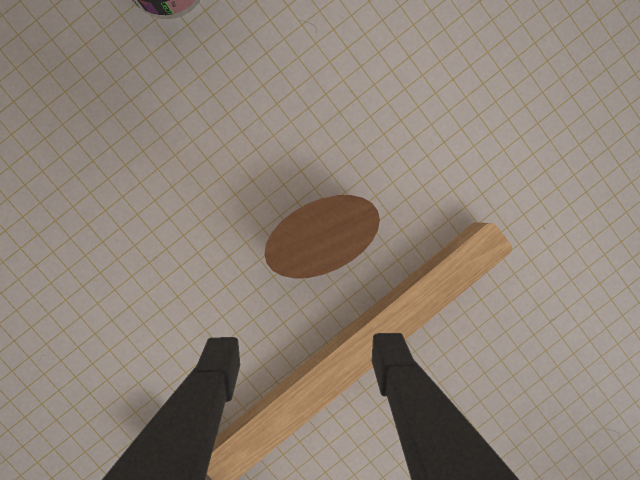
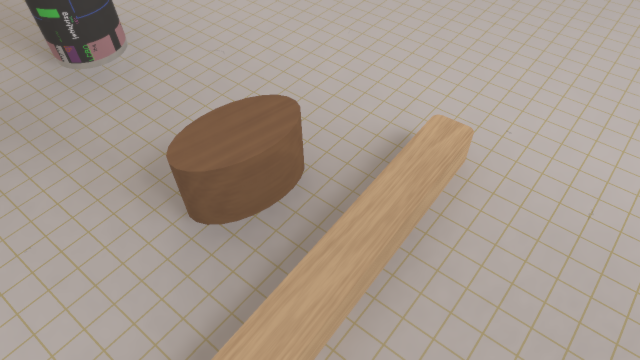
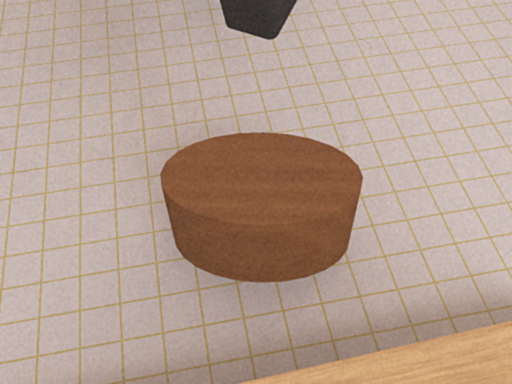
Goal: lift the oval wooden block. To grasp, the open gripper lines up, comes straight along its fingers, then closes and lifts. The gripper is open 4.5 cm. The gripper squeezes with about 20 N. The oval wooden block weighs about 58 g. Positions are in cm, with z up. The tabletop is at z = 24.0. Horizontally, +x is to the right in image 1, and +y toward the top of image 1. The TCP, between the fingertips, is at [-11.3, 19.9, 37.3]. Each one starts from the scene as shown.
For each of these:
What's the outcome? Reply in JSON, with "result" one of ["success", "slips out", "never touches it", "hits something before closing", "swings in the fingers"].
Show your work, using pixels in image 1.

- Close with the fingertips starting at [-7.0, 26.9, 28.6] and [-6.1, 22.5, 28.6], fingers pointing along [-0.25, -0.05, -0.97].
Open fingertips: [380, 172] and [394, 249]
Their height above the table: 4.6 cm
Way in: clear.
Between the pads: nothing. They close 0.7 cm short of it.
Answer: {"result": "never touches it"}

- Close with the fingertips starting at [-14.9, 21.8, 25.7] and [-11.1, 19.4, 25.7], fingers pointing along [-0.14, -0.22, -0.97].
Open fingertips: [249, 256] and [308, 292]
Their height above the table: 1.7 cm
Way in: clear.
The fingers overlap it by 2.5 cm from their tips.
They meet a corner or a slope.
That's too steep for friction to hold.
Answer: {"result": "slips out"}
